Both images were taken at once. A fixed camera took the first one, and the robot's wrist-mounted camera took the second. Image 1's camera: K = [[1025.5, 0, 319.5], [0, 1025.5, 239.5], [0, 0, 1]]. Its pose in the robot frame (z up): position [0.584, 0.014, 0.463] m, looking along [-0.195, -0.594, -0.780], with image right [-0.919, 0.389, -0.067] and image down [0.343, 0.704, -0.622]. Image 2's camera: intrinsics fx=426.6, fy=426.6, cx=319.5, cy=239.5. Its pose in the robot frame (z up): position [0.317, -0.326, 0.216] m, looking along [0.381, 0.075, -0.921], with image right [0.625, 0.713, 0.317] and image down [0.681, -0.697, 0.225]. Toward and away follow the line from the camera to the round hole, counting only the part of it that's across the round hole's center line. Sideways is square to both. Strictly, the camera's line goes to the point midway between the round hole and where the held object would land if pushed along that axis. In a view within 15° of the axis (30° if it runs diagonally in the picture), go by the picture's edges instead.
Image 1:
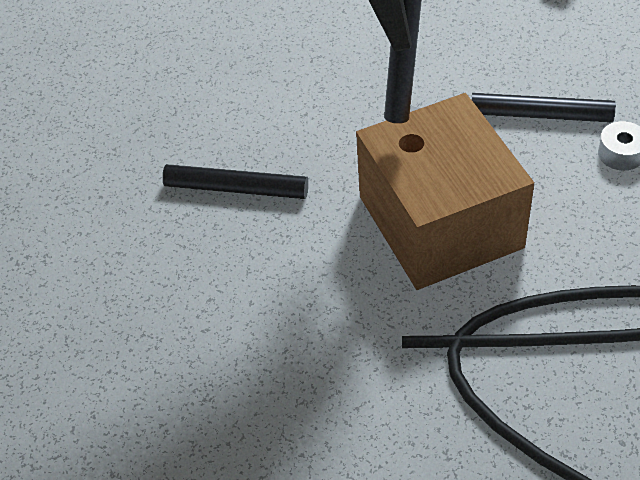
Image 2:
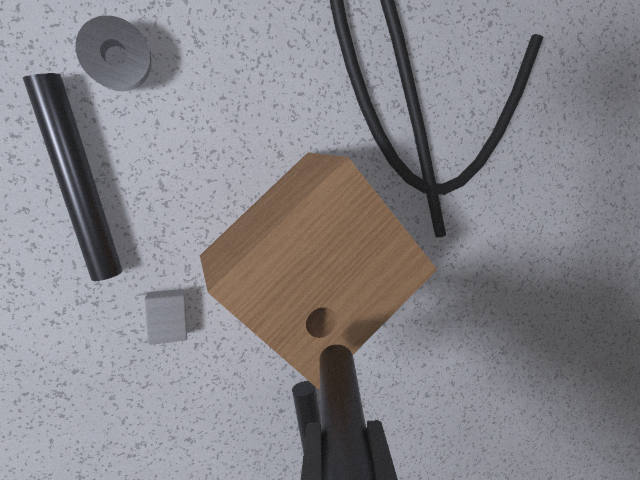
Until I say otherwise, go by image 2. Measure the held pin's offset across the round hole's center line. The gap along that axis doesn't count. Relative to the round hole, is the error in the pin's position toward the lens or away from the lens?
Away from the lens
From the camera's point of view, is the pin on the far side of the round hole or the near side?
The far side
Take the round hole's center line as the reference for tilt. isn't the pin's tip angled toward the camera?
no
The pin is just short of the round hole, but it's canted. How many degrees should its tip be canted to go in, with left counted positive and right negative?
+14.2°
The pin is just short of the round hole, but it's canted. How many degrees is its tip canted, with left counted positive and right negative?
-14.2°
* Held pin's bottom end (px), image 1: [396, 117]
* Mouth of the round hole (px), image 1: [411, 143]
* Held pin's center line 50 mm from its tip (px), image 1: [405, 29]
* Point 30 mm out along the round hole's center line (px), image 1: [411, 103]
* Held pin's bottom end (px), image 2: [336, 360]
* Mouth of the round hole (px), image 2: [321, 322]
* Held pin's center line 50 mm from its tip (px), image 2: [345, 448]
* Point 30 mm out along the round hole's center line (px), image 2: [347, 355]
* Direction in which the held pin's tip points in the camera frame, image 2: [-0.01, -0.22, 0.97]
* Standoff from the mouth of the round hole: 18 mm
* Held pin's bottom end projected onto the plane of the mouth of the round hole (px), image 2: [321, 340]
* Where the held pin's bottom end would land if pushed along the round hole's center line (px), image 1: [396, 140]
